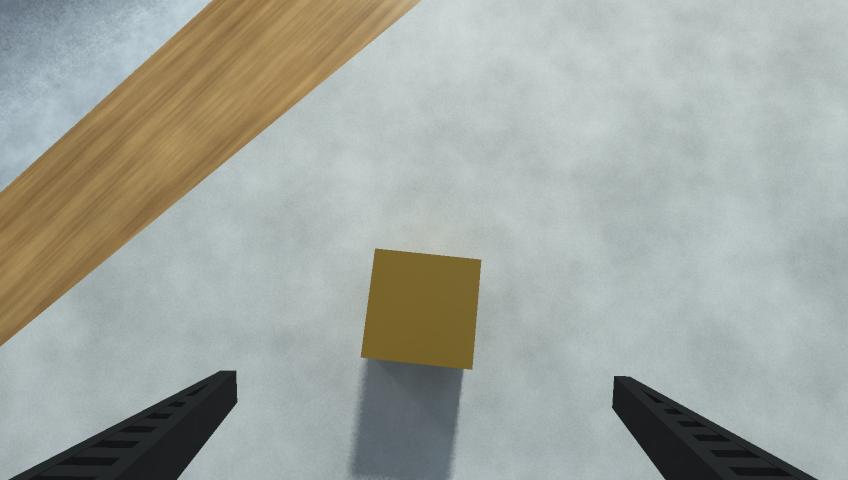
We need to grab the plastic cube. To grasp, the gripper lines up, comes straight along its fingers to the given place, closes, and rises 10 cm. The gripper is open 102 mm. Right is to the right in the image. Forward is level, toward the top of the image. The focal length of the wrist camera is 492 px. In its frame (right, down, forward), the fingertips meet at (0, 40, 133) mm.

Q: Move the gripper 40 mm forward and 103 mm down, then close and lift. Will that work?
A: Yes.

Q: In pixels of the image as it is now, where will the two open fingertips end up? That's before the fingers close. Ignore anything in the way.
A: (321, 287) and (528, 290)
